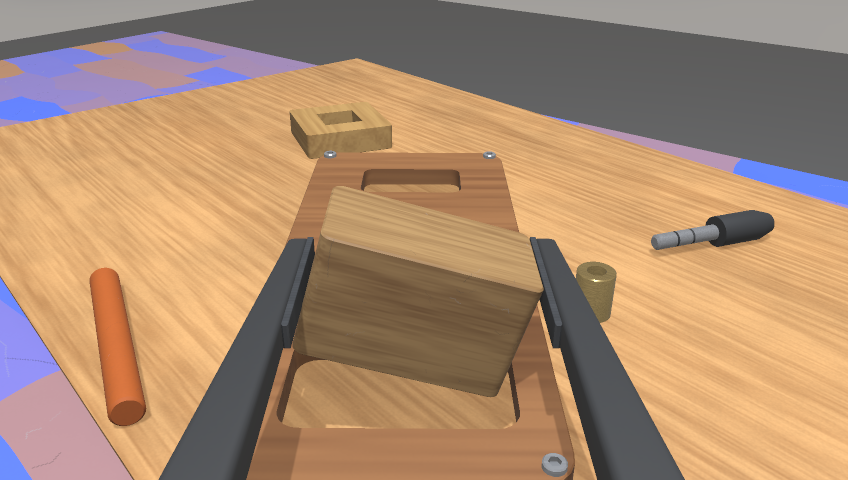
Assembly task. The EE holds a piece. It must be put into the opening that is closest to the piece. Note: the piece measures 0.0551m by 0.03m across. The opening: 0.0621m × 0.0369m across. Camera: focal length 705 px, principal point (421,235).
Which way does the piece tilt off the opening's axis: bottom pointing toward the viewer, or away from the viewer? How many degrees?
1° away
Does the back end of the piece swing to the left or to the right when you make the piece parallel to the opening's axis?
Left
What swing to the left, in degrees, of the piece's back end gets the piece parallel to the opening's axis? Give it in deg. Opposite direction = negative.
16
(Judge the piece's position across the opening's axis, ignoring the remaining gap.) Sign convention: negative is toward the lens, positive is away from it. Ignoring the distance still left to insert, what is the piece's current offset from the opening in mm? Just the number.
6.9
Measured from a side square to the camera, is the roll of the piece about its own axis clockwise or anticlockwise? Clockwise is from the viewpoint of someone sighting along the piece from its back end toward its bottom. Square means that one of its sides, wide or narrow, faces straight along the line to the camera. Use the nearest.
Anticlockwise
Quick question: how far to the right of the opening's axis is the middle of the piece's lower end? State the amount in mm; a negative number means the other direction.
-0.3
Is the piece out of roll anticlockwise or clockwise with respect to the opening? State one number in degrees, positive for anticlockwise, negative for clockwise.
1
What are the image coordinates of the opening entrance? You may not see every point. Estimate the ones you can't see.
(400,380)
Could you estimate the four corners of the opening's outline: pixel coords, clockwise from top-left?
(296,339), (508,340), (523,429), (271,427)
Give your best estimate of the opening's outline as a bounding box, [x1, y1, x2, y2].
[271, 339, 523, 429]
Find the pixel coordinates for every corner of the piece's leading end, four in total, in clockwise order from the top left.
(308,289), (487,333), (496,399), (292,352)
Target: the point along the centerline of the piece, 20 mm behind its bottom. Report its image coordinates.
(418,281)
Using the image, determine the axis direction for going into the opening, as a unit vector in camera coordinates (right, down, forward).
[0.00, 0.89, 0.46]
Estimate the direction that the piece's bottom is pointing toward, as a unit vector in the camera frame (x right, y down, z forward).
[-0.28, 0.85, 0.45]
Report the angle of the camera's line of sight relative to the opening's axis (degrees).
51
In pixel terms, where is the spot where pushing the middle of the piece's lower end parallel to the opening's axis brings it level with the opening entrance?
(398,364)
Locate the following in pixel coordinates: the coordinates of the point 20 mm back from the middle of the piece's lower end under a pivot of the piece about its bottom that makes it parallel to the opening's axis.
(397,279)
